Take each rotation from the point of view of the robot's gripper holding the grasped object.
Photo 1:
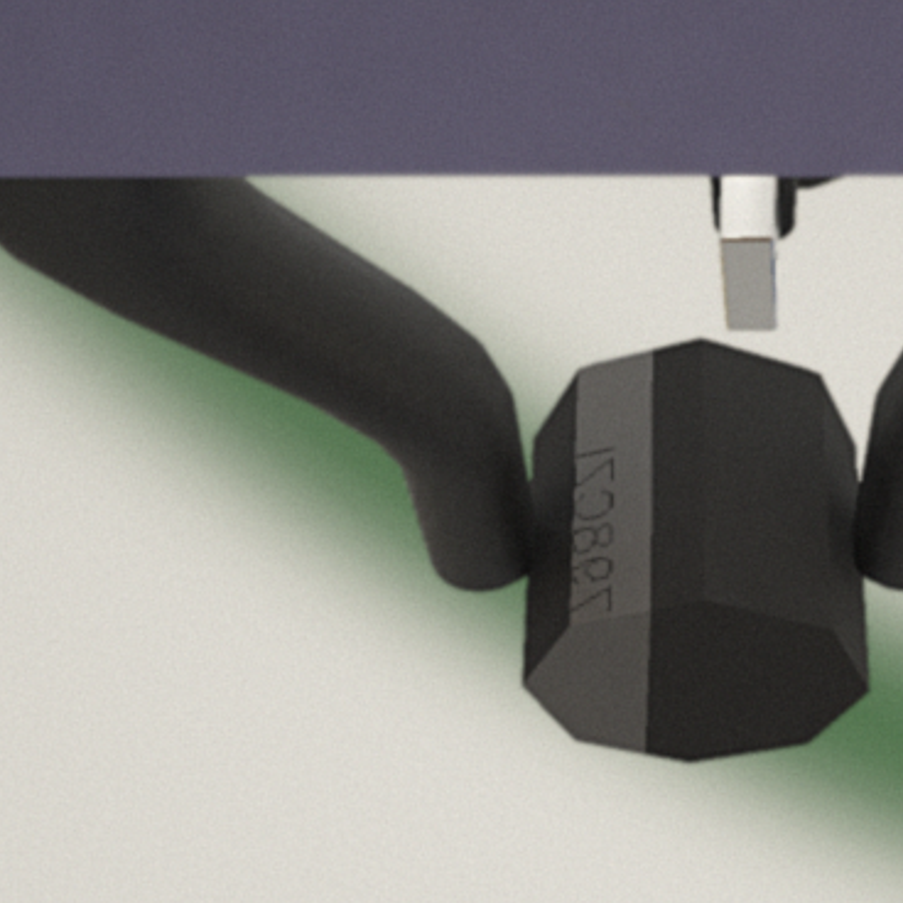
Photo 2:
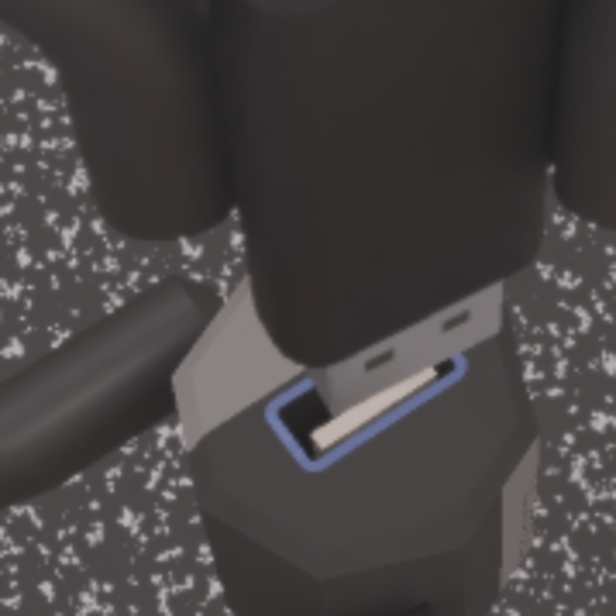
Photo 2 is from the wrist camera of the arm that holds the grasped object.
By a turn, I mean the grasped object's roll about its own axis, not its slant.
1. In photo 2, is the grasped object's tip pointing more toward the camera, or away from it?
away
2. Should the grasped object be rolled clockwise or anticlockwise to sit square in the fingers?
clockwise
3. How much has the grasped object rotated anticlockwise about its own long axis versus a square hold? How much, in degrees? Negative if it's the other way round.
27.6
